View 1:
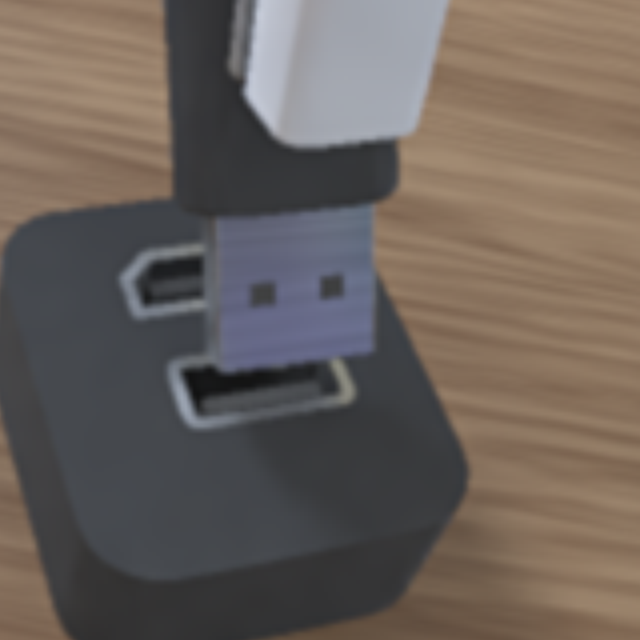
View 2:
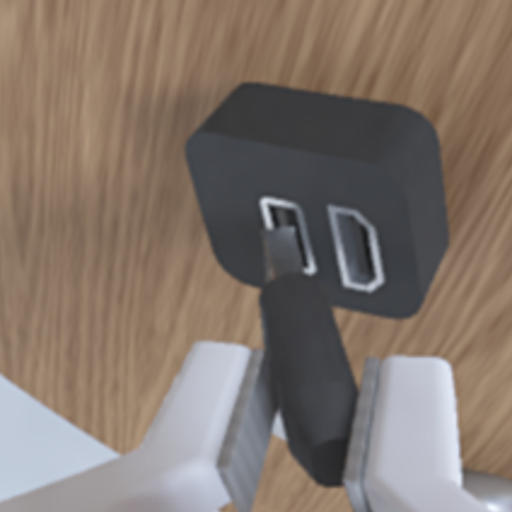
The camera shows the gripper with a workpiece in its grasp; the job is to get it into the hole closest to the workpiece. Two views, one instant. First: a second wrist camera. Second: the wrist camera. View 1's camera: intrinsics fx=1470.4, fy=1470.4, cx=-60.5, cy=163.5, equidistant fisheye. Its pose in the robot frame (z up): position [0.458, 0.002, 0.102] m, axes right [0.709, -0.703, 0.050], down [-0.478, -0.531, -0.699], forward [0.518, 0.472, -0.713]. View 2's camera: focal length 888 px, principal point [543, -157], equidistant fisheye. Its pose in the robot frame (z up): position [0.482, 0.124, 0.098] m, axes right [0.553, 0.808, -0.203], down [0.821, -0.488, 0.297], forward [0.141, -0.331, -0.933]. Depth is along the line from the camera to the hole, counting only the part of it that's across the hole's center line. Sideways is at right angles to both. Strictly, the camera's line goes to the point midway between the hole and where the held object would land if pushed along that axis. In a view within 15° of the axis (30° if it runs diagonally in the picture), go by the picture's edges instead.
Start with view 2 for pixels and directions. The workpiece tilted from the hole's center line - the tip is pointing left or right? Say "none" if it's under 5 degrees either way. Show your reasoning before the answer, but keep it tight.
Tip at [279, 258]
30 mm back along its center line: [321, 415]
If it were straight, that would be at [179, 409]
The difference has a component of 119.9 px right
At about 8.42 px/mm, that's 119.9 / 8.42 = 14.2 mm
Its rear end leans asin(14.2 / 30) = 28° that way, so its tip points left
Answer: left
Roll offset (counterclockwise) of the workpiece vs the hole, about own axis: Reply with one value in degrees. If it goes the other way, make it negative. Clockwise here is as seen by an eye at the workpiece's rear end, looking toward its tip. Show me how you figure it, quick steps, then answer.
Across its tip, its midline runs from [264, 259] to [294, 256]
Matched to the hole, that would run from [264, 261] to [294, 255]
So it's rolled about 8° clockwise
Answer: -8
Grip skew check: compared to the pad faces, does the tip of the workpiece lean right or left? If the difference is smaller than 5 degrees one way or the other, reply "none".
left
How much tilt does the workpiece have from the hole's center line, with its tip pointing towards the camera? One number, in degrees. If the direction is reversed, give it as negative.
-21
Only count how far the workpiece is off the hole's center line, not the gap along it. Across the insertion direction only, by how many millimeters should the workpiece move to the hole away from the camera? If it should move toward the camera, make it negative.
-1.3 mm
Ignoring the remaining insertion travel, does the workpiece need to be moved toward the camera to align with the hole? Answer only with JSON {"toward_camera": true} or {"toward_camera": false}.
{"toward_camera": true}
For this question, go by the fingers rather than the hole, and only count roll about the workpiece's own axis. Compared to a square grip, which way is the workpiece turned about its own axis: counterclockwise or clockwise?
clockwise
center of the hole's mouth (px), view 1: [261, 381]
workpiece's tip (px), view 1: [289, 355]
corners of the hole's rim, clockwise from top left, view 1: [177, 369], [323, 345], [344, 394], [196, 419]
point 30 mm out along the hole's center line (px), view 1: [362, 92]
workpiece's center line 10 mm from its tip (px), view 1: [287, 225]
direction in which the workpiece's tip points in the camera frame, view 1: [0.08, 0.98, 0.20]
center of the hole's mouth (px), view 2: [288, 236]
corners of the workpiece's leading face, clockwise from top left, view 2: [261, 228], [293, 225], [296, 286], [266, 289]
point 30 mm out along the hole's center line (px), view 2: [190, 384]
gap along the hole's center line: 3.3 mm
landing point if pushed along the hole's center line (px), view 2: [289, 243]
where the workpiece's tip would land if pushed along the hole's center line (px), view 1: [279, 381]
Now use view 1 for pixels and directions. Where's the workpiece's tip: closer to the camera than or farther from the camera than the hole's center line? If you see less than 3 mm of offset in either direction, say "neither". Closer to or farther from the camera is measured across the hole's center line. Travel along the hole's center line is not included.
neither
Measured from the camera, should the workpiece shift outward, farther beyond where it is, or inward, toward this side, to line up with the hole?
Inward
